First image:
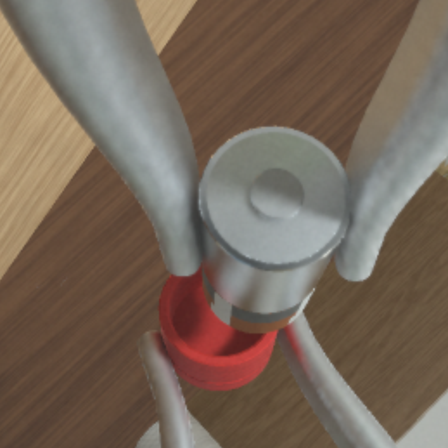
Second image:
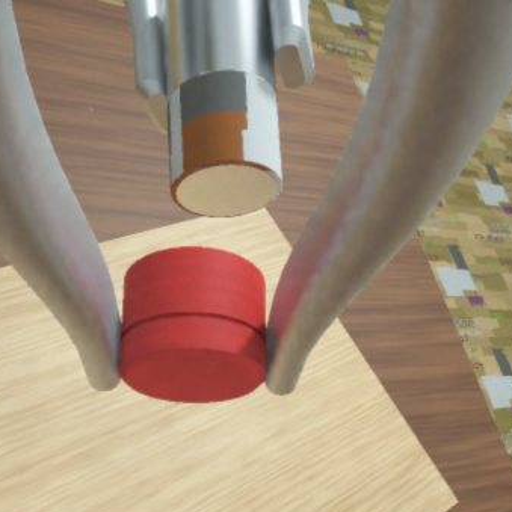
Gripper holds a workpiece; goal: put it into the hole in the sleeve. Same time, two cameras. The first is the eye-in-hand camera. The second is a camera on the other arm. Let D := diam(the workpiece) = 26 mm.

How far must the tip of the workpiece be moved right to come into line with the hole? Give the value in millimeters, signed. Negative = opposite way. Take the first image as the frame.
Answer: -8.3

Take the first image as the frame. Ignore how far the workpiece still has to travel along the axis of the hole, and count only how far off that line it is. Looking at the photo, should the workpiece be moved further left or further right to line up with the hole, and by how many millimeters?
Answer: Further left, 8.3 mm

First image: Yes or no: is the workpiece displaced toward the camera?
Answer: Yes

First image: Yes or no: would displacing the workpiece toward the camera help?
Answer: No

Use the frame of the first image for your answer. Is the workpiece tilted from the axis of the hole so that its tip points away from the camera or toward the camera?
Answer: away

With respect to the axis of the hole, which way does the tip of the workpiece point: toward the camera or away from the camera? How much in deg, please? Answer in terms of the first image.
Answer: away, 9°
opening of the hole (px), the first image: (220, 307)
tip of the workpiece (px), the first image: (256, 280)
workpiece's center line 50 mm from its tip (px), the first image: (276, 196)
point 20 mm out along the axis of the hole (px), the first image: (222, 274)
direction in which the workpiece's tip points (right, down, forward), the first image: [-0.08, 0.21, 0.97]
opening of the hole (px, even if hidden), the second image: (194, 284)
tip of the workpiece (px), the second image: (226, 192)
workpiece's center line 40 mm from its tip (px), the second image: (218, 31)
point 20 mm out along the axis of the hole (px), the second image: (196, 209)
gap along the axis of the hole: 21.2 mm
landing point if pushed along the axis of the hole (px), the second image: (225, 275)
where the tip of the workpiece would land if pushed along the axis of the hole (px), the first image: (251, 315)

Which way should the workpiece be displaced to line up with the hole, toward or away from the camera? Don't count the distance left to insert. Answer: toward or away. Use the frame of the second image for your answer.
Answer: away

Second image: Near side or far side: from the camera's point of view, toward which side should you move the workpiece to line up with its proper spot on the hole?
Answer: Far side
